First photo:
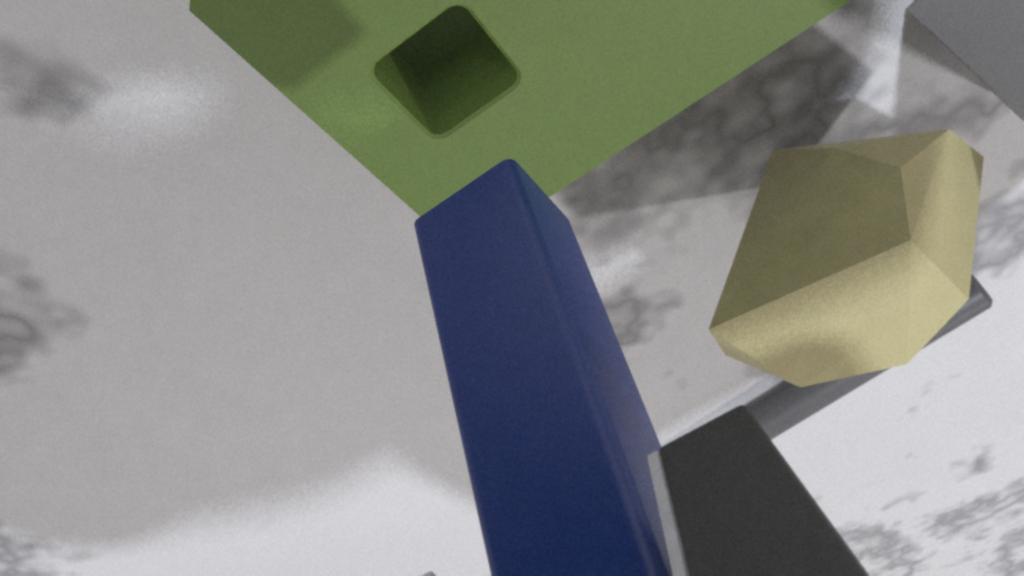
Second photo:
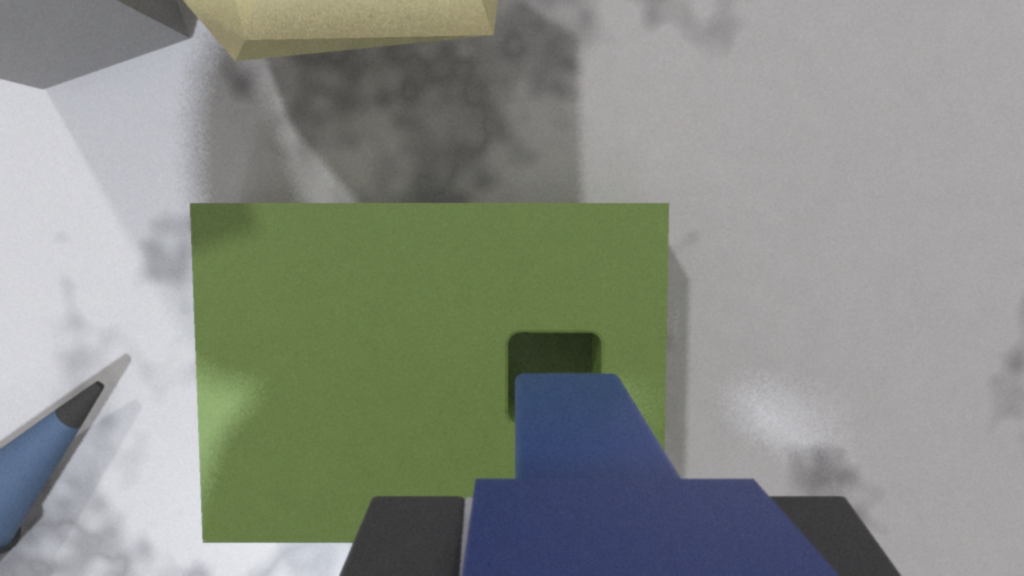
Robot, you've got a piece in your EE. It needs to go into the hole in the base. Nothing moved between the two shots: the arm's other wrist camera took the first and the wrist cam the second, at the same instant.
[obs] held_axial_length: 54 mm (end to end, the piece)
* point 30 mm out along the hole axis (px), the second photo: [571, 448]
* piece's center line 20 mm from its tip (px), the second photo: [584, 494]
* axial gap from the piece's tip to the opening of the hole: 23 mm
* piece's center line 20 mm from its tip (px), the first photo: [552, 411]
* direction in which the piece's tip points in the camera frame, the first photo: [-0.22, -0.71, 0.67]
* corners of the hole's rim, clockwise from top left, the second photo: [507, 332], [602, 332], [601, 424], [507, 424]
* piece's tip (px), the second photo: [567, 424]
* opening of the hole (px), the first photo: [447, 75]
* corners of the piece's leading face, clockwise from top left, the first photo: [409, 221], [509, 152], [572, 222], [478, 282]
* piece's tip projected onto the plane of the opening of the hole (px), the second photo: [555, 377]
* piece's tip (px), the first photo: [493, 221]

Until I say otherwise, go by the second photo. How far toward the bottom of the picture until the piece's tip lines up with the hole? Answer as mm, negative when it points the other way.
0

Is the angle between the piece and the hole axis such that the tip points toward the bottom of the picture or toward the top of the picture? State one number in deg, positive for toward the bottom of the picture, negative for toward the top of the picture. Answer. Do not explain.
0
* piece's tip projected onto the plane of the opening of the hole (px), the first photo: [448, 77]
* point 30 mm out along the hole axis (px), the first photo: [512, 280]
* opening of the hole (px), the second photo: [554, 379]
